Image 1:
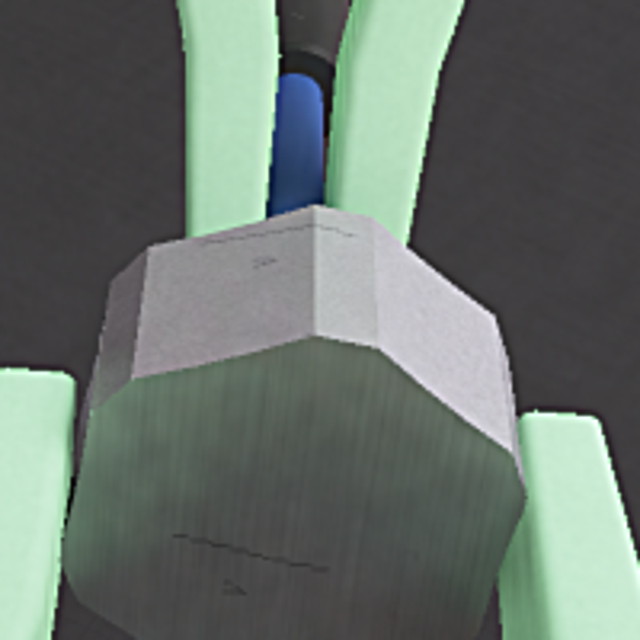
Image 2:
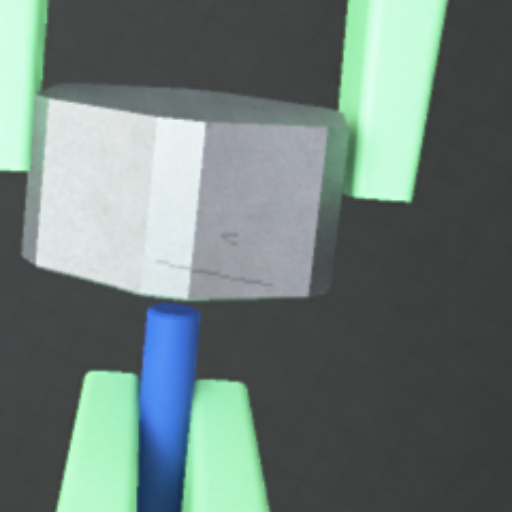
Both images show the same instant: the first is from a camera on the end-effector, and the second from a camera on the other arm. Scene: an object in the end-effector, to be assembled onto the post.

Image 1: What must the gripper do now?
It's lined up and straight, so guide it straight on.
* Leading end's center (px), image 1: (292,386)
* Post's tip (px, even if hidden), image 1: (292,347)
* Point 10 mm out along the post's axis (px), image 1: (291,423)
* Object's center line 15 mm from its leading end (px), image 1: (290,510)
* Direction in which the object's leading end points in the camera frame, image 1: [0.02, -0.49, 0.87]
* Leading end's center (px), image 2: (178,261)
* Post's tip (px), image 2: (174,309)
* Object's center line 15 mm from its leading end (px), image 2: (192,122)
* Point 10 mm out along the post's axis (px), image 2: (182,218)
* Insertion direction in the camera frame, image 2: [-0.08, 0.98, 0.17]
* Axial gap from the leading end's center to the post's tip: 5.2 mm
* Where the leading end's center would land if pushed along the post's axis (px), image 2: (174,309)
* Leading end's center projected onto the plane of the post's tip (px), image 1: (292,347)
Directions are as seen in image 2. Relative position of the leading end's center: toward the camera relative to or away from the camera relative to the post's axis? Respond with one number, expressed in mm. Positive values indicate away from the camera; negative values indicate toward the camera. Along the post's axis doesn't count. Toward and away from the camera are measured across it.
0.0
